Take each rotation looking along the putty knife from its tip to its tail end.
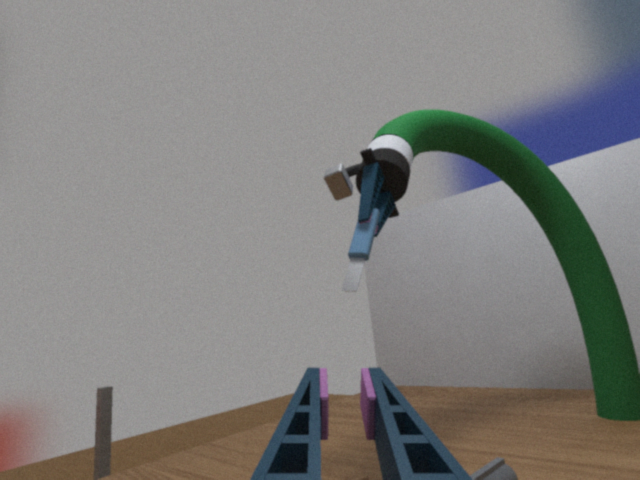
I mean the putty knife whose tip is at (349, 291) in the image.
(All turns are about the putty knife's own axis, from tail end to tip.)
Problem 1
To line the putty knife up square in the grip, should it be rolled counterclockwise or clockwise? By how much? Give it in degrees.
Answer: counterclockwise, 14°
